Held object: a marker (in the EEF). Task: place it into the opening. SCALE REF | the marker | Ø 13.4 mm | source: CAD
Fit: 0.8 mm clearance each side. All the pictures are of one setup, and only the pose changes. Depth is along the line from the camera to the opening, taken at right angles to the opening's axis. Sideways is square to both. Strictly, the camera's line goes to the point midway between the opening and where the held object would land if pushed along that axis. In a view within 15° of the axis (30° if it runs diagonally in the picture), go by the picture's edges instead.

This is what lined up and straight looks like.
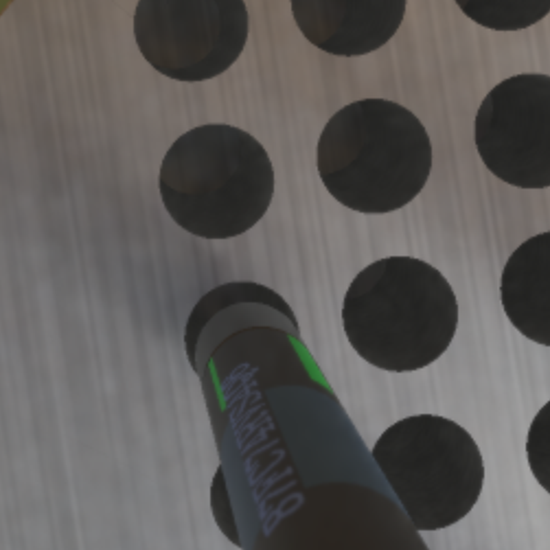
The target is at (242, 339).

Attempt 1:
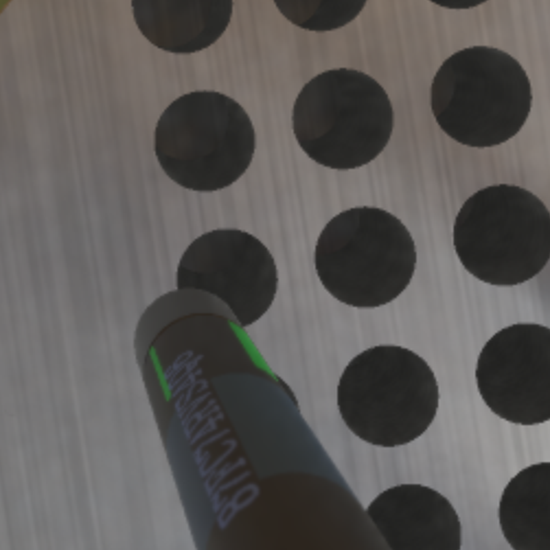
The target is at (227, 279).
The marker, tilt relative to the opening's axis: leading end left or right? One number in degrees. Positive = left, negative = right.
4

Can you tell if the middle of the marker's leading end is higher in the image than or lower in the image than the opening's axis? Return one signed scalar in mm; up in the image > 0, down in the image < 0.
-1

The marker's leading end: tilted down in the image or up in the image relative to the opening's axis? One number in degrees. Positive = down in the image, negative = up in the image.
-1

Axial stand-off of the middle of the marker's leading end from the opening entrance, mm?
Can't tell exactly when looking along the axis: about 12 to 31 mm. A look from the side would help.

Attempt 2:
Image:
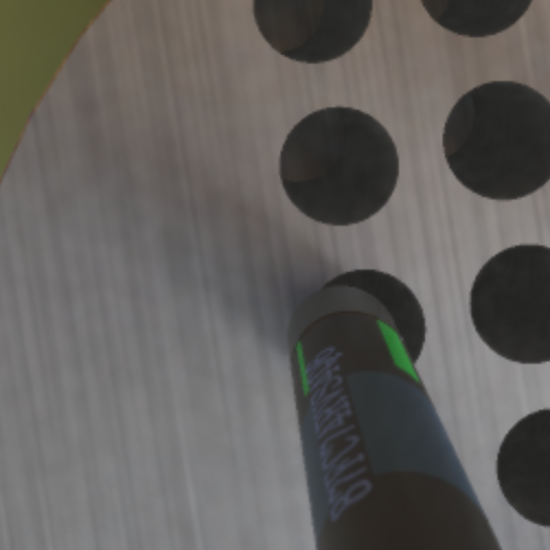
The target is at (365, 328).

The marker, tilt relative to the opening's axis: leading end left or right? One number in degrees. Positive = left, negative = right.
-5

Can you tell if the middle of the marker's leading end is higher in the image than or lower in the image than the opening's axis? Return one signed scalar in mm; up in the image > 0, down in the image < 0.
0

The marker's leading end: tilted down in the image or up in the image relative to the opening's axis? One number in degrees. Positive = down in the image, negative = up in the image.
-1
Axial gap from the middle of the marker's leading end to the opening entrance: 3 mm

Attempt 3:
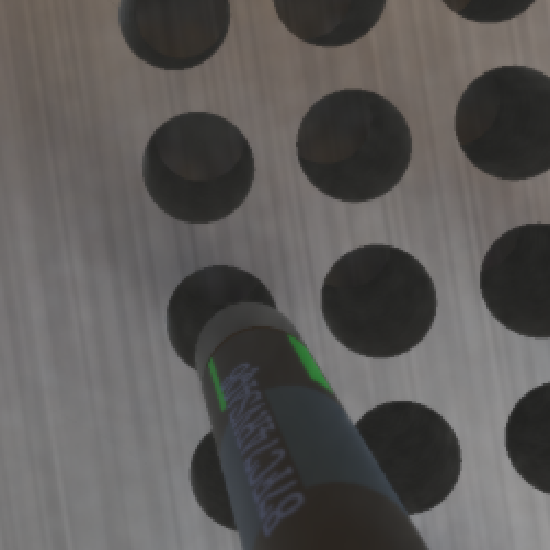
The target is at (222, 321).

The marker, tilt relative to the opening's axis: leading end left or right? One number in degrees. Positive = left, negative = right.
5

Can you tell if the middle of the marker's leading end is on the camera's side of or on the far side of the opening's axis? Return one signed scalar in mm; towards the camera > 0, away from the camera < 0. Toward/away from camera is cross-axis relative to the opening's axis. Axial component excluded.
-1

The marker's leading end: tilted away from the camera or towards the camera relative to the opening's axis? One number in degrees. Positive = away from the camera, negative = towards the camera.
0
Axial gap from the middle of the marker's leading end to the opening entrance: 10 mm
